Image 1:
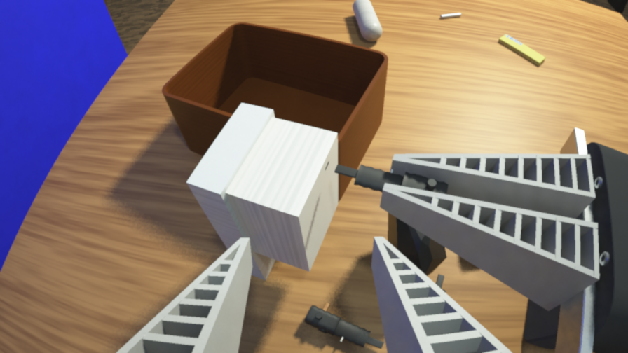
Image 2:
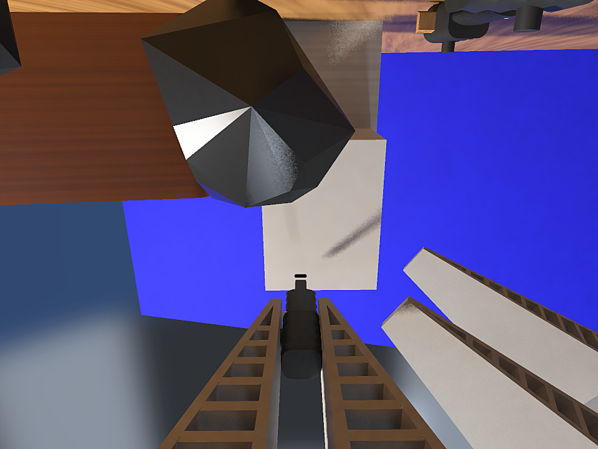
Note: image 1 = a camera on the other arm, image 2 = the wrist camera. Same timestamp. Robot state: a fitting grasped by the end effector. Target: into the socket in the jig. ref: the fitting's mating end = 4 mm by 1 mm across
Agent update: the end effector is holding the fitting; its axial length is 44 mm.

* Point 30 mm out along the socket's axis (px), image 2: (301, 323)
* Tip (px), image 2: (300, 280)
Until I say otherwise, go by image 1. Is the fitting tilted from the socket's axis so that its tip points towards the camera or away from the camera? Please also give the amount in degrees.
0°
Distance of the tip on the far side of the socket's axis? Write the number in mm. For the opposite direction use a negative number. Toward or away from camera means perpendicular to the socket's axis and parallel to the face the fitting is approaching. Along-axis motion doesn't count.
0
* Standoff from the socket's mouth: 4 mm
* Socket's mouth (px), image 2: (300, 276)
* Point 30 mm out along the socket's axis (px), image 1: (399, 185)
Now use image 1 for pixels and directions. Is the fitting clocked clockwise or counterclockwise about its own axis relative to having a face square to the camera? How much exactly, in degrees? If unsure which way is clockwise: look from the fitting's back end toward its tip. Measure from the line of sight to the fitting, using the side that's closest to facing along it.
Can't tell exactly from this view: somewhere between 66° clockwise and 20° clockwise. I'd look again from closer, or from another side.
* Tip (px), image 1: (335, 168)
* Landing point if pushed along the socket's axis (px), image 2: (300, 276)
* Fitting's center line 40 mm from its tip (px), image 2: (301, 353)
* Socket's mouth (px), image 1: (327, 165)
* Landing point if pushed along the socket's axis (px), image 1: (327, 165)
